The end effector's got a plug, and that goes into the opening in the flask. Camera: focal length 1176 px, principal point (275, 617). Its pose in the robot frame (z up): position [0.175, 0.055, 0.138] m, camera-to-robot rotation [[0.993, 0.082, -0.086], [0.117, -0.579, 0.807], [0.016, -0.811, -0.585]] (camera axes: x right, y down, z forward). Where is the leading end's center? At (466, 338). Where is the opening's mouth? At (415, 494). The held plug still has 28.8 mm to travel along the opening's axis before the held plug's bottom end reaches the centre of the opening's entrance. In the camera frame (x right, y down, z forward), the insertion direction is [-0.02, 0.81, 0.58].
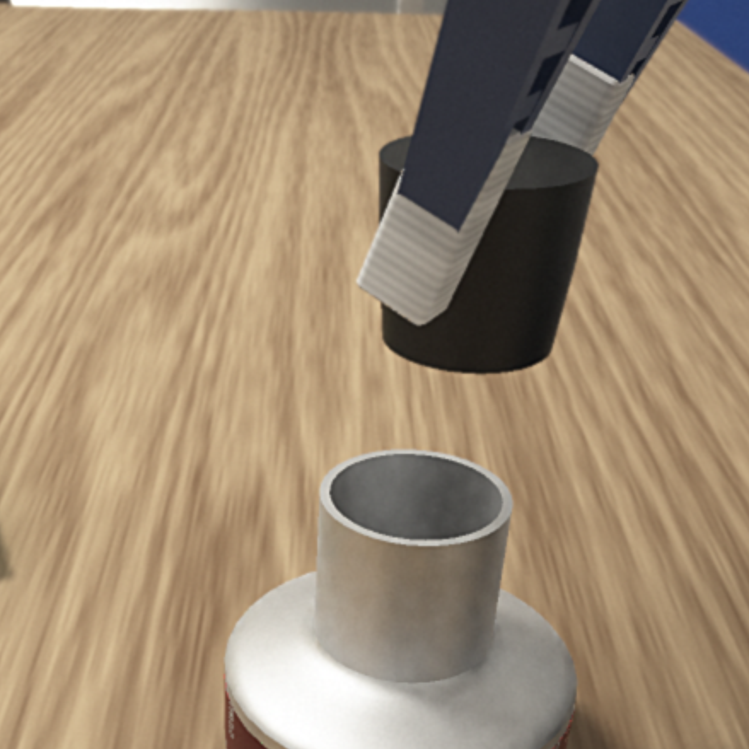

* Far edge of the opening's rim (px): (420, 454)
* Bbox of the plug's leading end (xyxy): [382, 307, 551, 374]
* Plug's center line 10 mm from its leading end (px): (473, 275)
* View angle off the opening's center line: 61°
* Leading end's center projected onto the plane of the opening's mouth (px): (447, 500)
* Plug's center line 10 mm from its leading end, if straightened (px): (473, 275)
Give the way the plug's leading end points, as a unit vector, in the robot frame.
[0.00, 0.00, -1.00]
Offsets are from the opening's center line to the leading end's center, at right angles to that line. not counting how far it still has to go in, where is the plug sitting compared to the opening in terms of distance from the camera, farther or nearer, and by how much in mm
nearer, 0.9 mm
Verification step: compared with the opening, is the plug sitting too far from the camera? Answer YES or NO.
NO
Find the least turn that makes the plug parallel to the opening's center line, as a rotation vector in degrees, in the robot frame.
[0, 0, 0]
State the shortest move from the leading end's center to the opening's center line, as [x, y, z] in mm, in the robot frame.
[-5.4, 1.2, 0.0]
